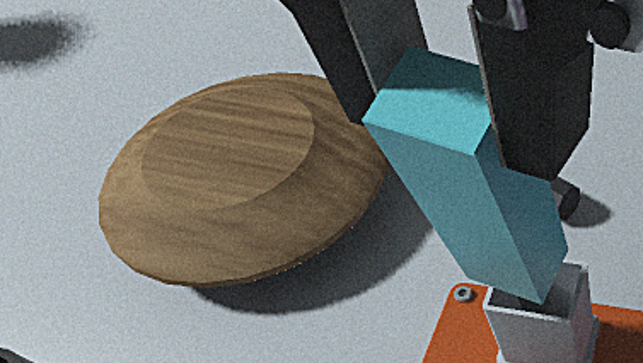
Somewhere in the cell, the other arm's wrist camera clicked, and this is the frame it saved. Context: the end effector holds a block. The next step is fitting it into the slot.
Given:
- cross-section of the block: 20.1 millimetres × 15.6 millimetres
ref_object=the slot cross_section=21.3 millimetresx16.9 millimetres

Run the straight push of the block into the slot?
No. Swing the block's upper end 5° to the right and 8° further from the camera, pivoting on its tip. Turn it 11° anticlockwise, as seen from its upper end. Shift the block 2.9 mm to the right and 1.8 mm further from the camera. Then slide it straight in.
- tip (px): (518, 264)
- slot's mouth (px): (535, 284)
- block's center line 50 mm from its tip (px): (453, 124)
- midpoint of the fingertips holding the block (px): (468, 123)
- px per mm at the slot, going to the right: 3.8
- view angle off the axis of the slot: 36°
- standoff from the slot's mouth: 12.4 mm
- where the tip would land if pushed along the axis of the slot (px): (526, 292)
